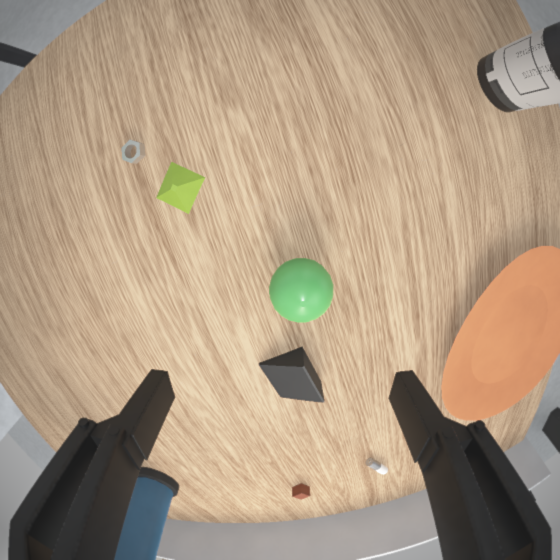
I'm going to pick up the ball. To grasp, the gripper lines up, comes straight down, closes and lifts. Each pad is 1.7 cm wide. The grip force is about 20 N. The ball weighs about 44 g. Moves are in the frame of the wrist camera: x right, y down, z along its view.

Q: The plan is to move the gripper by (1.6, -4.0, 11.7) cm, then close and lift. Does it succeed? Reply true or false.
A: true
